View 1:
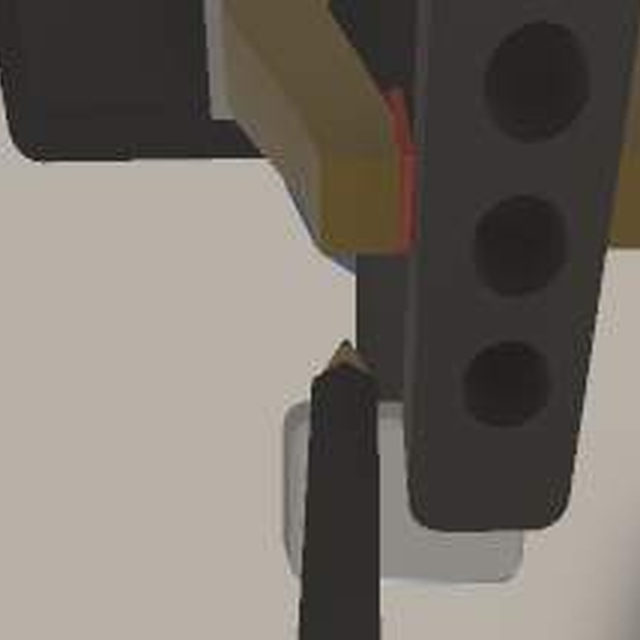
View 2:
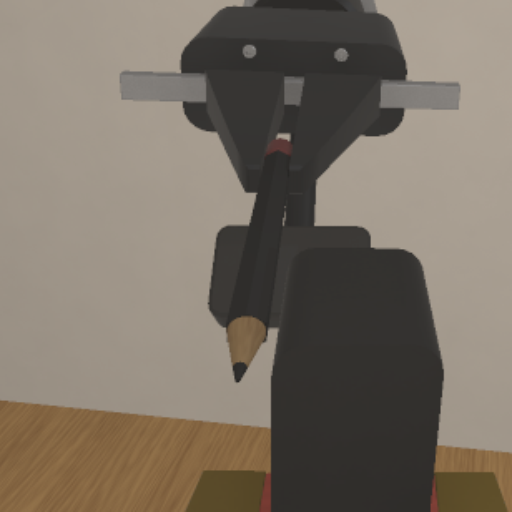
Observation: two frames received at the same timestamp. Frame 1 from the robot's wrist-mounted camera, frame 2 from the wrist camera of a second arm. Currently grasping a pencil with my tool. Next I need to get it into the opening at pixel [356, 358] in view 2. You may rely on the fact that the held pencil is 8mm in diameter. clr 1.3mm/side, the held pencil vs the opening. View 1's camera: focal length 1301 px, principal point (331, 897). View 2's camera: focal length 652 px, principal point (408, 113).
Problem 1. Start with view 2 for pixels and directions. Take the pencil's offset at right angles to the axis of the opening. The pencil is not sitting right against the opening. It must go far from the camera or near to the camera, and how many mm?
Near to the camera, by 7.9 mm.

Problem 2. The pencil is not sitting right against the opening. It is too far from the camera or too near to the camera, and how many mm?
Too far from the camera, by 7.9 mm.

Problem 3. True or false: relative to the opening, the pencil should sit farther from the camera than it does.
False

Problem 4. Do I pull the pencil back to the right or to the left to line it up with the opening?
right

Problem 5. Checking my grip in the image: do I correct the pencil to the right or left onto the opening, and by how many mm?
Right, 18.3 mm
